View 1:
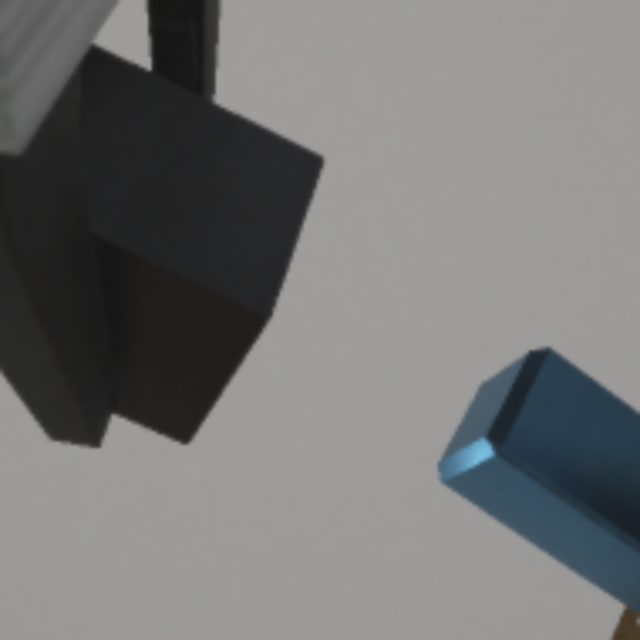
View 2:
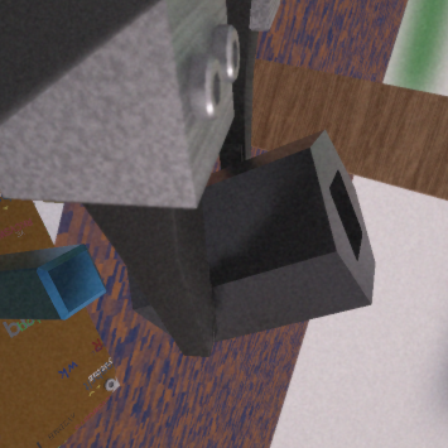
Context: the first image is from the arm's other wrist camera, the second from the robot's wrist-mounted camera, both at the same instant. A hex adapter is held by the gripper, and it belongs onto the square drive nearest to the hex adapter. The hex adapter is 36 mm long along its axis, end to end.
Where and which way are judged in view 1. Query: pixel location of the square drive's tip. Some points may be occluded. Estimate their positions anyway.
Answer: (483, 408)
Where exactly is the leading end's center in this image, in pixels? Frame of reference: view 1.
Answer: (244, 292)
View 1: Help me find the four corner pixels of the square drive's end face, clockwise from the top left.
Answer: (480, 383), (531, 348), (486, 438), (435, 465)
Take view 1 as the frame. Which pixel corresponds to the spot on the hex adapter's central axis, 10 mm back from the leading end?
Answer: (146, 246)
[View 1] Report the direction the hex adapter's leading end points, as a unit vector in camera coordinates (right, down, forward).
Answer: [0.89, 0.43, 0.16]
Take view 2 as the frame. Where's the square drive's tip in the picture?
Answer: (77, 280)
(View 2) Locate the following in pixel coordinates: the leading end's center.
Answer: (173, 268)
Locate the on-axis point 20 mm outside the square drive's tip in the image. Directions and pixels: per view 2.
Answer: (139, 276)
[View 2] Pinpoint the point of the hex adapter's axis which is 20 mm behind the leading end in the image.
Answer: (263, 239)
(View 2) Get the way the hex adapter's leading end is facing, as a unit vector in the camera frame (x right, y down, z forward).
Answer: [-0.90, 0.28, 0.34]
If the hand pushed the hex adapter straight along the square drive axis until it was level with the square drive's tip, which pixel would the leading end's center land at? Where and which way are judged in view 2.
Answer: (94, 273)
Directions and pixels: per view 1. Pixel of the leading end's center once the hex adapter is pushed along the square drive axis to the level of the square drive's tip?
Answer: (461, 445)
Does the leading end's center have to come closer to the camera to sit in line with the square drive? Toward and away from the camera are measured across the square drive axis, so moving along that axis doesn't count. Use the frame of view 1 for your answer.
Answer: No
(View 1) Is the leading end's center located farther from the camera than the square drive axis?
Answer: No
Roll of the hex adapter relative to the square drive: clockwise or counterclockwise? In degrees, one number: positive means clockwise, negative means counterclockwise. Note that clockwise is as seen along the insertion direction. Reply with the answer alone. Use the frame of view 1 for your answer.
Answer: -1
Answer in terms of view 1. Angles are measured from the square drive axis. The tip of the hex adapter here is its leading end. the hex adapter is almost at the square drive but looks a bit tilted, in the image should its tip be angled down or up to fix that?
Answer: its tip should be angled down.
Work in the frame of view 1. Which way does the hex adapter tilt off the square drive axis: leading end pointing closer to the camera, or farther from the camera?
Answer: Farther
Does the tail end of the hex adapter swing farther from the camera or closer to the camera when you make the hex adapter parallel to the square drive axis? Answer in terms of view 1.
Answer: Farther
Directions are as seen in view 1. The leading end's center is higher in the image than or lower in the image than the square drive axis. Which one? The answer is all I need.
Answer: Lower
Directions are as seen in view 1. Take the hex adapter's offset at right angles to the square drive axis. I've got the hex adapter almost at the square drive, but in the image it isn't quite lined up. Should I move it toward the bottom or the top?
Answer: top
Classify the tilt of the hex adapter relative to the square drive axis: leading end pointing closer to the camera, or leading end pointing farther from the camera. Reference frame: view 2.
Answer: Closer
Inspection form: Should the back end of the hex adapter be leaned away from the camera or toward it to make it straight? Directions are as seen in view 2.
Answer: The back end should be leaned 11° toward the camera.
